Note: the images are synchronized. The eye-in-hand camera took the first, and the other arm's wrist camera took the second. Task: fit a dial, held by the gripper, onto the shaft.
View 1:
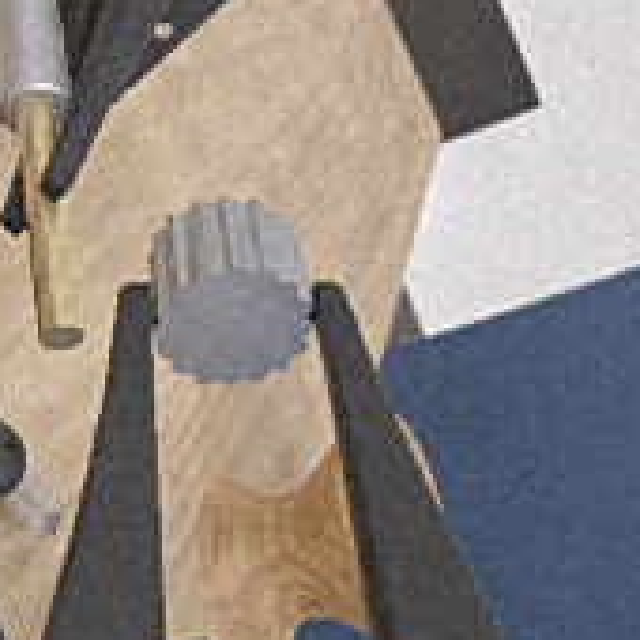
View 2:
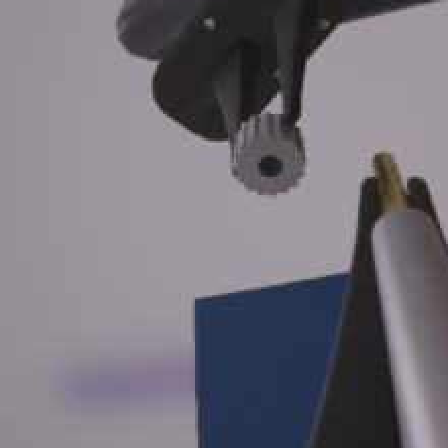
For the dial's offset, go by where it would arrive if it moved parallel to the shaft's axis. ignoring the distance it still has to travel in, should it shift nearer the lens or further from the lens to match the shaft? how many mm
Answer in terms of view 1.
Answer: further from the lens, 20.3 mm

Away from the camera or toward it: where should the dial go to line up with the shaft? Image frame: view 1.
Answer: Away from it

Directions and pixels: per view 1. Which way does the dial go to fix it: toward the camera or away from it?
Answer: Away from the camera, 20.3 mm.

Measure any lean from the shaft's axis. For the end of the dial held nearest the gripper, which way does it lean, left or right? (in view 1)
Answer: left

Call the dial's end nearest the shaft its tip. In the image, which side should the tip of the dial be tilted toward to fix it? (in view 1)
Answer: Left

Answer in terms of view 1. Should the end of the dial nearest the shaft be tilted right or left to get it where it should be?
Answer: left

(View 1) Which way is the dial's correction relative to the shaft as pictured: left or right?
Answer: Left

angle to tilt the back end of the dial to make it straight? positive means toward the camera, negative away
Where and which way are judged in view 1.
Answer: -13°

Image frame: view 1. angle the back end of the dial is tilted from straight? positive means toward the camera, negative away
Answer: +13°
